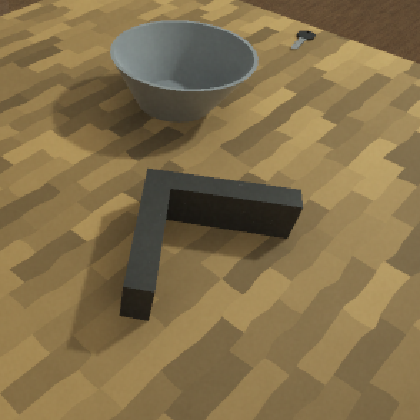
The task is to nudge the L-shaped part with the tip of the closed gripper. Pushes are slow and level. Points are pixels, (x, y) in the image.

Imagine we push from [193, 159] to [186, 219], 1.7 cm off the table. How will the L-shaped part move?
It slides along with almost no turn.
